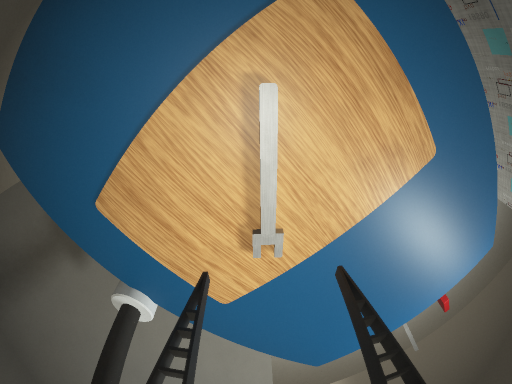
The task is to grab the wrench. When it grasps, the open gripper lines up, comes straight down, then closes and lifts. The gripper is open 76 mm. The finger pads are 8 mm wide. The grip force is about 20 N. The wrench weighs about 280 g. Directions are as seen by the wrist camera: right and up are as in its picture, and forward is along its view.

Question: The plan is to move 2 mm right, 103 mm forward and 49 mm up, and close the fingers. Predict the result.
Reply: It's held firmly, and lifts cleanly.

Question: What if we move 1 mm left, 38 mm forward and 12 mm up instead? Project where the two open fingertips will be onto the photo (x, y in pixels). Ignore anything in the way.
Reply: (217, 242) and (318, 238)

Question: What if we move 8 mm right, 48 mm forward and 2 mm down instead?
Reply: (232, 256) and (324, 252)
